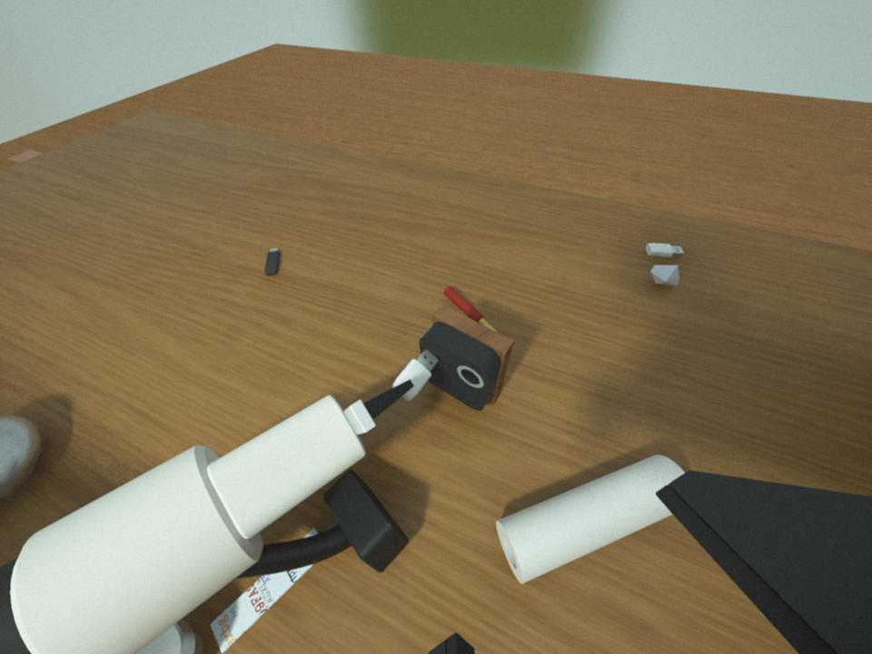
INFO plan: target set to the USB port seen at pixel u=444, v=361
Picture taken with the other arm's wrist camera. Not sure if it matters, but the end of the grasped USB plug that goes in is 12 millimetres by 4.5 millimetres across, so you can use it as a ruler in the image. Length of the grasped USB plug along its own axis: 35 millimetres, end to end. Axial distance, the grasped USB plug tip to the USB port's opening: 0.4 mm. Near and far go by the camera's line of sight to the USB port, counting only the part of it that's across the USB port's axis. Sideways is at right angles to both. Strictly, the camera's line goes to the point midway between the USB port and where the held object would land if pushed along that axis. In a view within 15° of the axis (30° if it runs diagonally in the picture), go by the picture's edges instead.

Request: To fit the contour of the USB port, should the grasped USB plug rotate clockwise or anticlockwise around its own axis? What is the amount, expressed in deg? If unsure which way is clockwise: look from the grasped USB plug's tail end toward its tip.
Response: Unclear from this view: somewhere between 12° anticlockwise and 40° anticlockwise. A closer look or another angle would help.
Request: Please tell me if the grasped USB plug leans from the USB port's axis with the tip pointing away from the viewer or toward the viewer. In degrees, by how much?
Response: 1° away
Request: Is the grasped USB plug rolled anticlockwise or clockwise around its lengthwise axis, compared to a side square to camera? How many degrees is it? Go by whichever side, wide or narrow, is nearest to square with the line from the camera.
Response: Hard to tell from this view: probably between 24° clockwise and 4° anticlockwise. I'd look again from closer, or from another side.
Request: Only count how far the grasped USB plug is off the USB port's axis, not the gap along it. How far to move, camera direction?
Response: 4.3 mm toward the camera.
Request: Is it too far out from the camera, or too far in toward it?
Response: Too far out from the camera, 4.3 mm.
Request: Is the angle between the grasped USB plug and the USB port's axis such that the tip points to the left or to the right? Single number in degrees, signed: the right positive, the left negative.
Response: -2
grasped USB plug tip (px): (431,355)
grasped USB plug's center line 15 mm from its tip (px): (419,370)
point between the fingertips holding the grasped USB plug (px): (408,384)
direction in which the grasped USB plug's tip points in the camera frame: [0.55, -0.66, 0.52]
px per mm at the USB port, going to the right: 1.5
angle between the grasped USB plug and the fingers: 18°
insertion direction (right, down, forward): [0.58, -0.64, 0.50]
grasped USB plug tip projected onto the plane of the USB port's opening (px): (431,354)
